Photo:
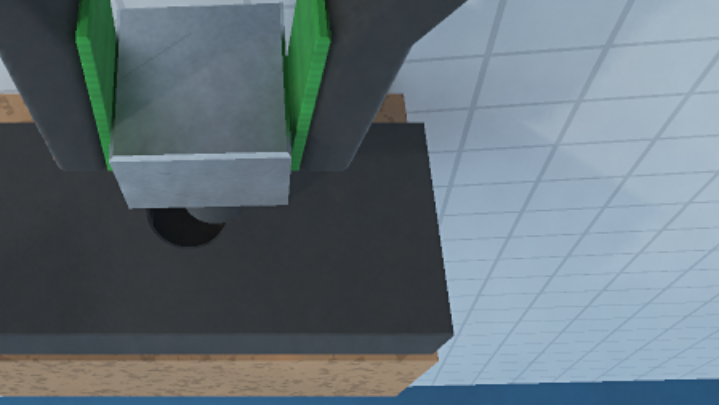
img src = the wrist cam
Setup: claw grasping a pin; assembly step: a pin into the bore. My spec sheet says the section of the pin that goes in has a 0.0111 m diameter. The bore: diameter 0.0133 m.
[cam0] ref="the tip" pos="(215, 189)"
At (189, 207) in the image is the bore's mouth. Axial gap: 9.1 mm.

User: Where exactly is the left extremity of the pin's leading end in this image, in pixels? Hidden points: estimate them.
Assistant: (180, 190)
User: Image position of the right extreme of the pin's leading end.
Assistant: (250, 188)
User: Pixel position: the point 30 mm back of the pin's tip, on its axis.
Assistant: (203, 106)
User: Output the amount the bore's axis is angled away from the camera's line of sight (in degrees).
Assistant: 21°
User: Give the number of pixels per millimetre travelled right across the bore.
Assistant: 6.0
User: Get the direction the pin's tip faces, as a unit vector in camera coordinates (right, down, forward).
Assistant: [0.06, 0.45, 0.89]
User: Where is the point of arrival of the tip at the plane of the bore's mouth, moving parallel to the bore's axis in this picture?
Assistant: (215, 210)
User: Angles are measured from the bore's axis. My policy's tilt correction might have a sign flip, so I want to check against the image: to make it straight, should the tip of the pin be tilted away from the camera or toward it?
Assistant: The tip should be tilted toward the camera.
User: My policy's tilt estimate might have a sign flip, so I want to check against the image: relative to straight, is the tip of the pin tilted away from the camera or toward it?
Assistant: The tip is tilted away from the camera.
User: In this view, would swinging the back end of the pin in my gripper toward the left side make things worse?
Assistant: Yes
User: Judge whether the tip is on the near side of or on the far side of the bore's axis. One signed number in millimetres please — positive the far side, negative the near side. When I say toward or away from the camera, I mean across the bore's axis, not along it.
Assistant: -0.5
